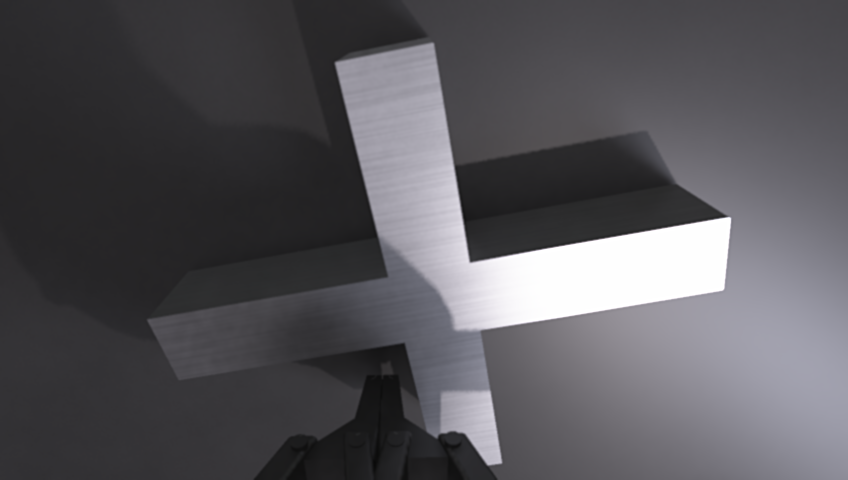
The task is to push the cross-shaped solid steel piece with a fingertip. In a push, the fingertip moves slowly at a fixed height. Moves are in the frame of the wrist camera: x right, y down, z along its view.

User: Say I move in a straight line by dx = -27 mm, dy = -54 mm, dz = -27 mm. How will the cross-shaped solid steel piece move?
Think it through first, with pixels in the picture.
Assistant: The push goes from [383, 402] to [276, 236].
In the picture, it goes mostly up.
The center of mass is at [433, 279].
The push's line passes left of the center of mass.
Pushing up, left of the center of mass, turns it clockwise.
Answer: It slides, and turns clockwise by about 30° (seen from above).
